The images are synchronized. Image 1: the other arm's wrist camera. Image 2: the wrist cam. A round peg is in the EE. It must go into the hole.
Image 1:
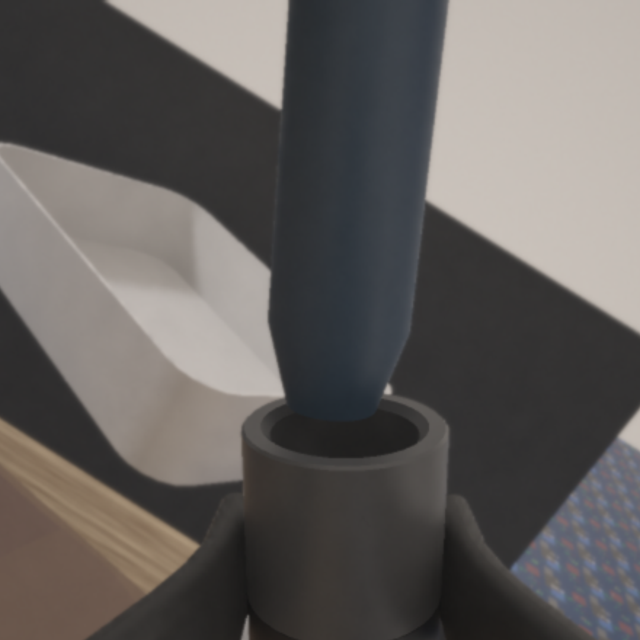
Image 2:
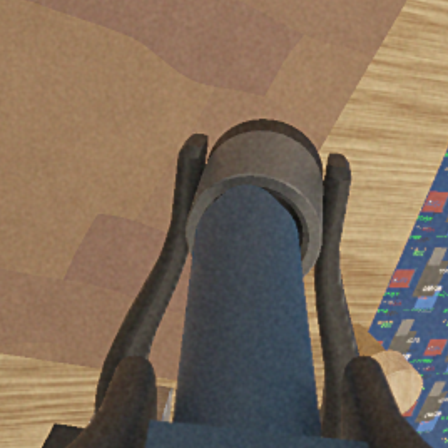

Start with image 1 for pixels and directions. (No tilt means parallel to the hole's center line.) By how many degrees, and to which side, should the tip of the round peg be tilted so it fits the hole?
5° to the right
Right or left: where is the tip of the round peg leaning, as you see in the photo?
left
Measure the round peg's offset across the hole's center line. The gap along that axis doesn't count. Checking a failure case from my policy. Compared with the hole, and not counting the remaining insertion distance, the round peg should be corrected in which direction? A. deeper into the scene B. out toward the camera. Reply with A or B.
B
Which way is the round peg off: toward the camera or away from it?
Away from the camera, 5.3 mm.
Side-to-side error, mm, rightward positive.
-1.9 mm
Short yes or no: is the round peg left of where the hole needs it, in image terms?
Yes
